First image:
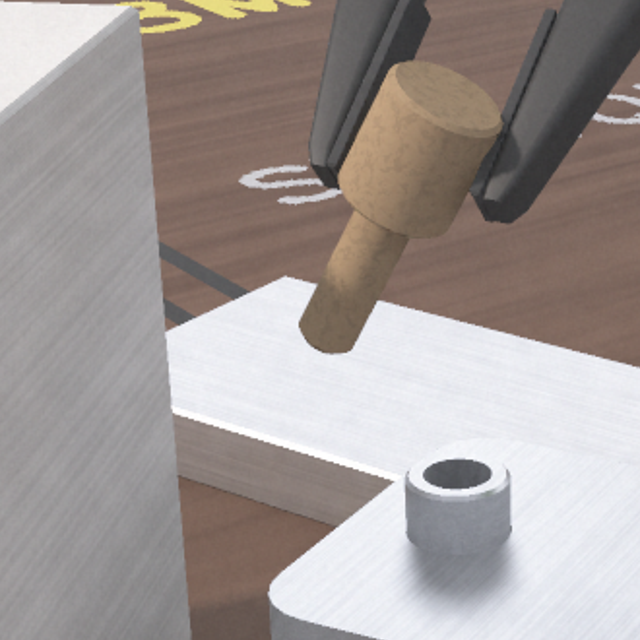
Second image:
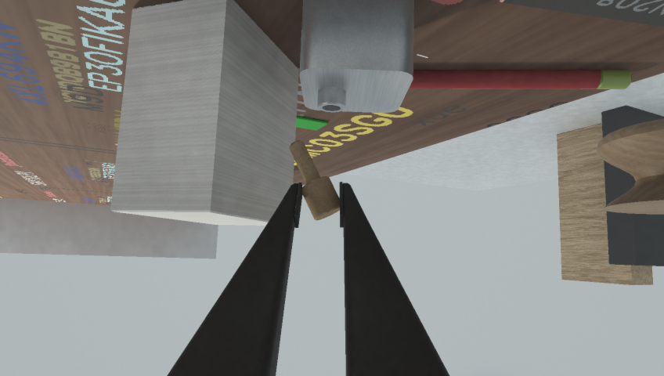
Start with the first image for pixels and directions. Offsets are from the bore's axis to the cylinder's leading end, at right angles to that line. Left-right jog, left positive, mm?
-12.4 mm
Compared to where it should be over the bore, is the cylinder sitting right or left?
left
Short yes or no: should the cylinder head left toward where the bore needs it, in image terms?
No
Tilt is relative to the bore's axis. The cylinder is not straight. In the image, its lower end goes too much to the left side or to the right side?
left
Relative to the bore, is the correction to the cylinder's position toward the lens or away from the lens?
Toward the lens
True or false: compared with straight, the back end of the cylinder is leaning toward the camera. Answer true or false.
true
